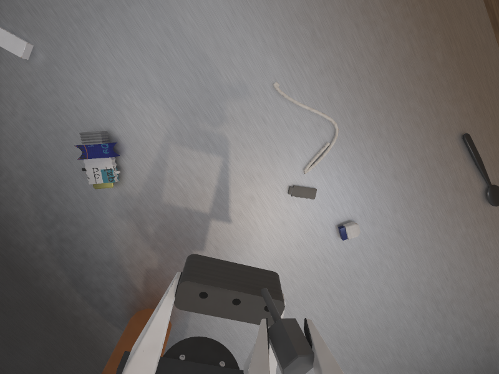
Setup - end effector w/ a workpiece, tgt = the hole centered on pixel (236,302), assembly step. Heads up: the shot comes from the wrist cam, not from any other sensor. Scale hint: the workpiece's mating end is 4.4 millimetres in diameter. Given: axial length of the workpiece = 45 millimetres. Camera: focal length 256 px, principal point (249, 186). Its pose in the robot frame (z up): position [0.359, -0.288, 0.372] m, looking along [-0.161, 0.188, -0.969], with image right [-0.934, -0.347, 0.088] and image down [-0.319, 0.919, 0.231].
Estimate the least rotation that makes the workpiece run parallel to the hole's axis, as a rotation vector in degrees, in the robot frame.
[-2, 16, -3]
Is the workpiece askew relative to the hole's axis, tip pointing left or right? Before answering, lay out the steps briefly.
Tip at (264, 290)
30 mm back along its center line: (285, 336)
If it were straight, that would be at (269, 336)
The difference has a component of 16.4 px right
At about 2.02 px/mm, that's 16.4 / 2.02 = 8.1 mm
Its tail end leans asin(8.1 / 30) = 16° that way, so its tip points left
Answer: Left
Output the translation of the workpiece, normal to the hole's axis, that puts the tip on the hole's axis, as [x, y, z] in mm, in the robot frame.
[12.3, 14.4, -2.3]
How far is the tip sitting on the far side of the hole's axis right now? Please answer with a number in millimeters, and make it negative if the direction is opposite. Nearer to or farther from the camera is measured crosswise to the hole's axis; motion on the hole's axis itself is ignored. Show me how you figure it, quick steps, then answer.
Tip at (264, 290), hole at (236, 302)
Gap along the axis ≈ 0.8 mm
Pushed straight in, it lands at (263, 289)
Its miss has a component of 11.0 px toward the camera
Scale that way ≈ 1.26 px/mm
Offset = 11.0 / 1.26 = 8.7 mm
Answer: -8.7
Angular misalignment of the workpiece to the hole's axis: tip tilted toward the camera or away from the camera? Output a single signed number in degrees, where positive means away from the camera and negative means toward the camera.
-4
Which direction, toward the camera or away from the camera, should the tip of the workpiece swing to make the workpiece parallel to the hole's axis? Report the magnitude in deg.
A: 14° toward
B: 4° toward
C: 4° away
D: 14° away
C
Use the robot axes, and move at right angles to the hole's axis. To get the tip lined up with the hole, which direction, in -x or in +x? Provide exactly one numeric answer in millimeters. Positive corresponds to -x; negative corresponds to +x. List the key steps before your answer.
Move right ≈ -17.0 mm, along [-0.92, -0.38, 0.06]
Move away from the camera ≈ 8.7 mm, along [-0.39, 0.91, -0.15]
x: -17.0 × -0.92 + 8.7 × -0.39 = 12.2 mm
Answer: -12.2
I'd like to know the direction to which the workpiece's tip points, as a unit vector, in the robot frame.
[0.28, -0.11, -0.95]
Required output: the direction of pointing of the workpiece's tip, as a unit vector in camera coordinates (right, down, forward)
[-0.30, -0.41, 0.86]
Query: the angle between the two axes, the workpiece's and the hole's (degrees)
16°
